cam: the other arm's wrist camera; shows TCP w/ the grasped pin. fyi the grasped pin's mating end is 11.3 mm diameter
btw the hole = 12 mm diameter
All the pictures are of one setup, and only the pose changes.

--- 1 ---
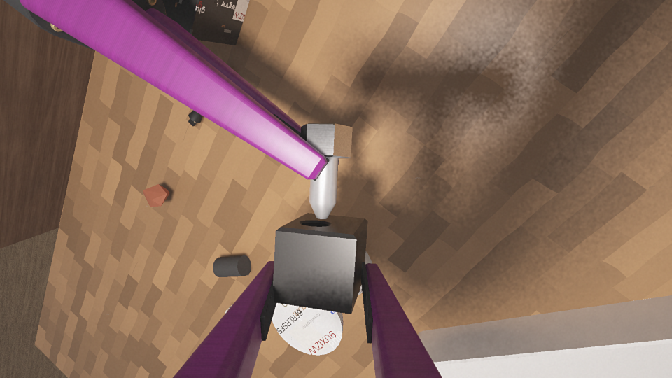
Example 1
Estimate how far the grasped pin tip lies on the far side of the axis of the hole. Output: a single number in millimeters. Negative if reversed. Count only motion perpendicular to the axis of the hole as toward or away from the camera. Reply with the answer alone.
+1.7
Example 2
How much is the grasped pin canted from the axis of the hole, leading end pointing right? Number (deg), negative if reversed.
+1
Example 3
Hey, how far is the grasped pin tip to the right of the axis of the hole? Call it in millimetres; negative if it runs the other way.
+2.6
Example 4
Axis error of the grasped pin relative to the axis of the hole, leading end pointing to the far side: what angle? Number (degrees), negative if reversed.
-2
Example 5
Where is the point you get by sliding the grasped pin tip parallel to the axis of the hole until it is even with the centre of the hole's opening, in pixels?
[321, 222]

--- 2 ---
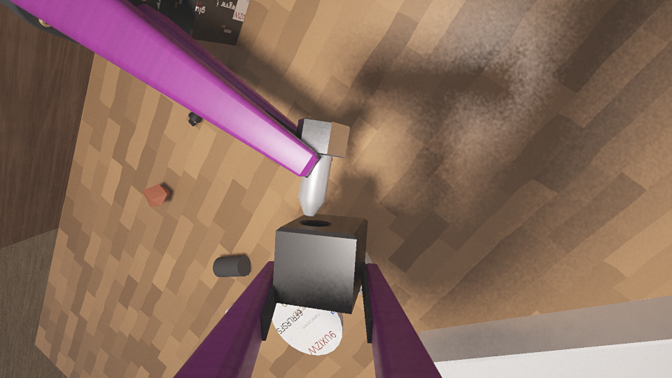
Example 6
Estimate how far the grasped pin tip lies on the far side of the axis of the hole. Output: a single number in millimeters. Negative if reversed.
+0.9
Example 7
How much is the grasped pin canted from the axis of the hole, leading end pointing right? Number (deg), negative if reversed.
-6
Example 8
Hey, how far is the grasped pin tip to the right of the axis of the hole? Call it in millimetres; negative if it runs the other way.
-2.8
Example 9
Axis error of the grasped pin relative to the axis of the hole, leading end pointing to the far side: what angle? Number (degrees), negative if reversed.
+1
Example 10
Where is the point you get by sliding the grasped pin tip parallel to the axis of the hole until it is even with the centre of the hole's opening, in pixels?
[308, 222]
